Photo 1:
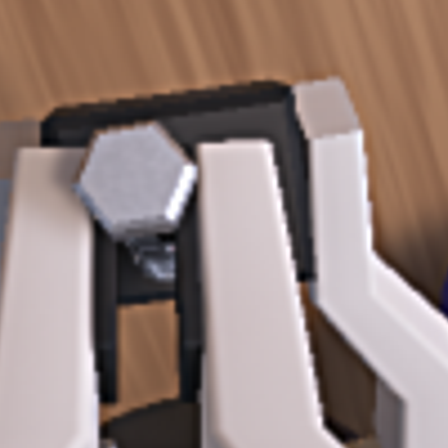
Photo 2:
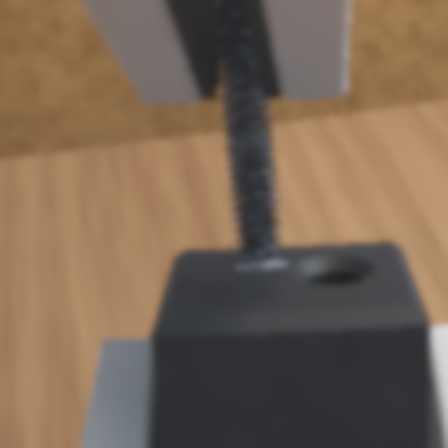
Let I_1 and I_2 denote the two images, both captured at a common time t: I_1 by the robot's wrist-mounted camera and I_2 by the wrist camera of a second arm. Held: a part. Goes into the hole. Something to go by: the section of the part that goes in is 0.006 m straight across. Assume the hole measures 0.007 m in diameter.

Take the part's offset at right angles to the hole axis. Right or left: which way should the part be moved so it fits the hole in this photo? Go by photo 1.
right
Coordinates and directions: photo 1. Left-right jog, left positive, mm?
-7.5 mm
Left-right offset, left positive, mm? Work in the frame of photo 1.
7.5 mm
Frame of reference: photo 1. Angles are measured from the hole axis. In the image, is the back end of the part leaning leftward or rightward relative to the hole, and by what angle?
Leftward, 5.7°
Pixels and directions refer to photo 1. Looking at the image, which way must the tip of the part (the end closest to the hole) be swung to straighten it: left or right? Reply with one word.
left
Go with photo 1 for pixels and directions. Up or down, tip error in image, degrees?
Down 21.0°
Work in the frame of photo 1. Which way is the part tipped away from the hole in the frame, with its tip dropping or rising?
dropping
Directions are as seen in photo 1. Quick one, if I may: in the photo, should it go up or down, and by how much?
Up, 7.6 mm
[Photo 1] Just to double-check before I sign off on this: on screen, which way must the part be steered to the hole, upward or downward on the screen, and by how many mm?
Upward, 7.6 mm
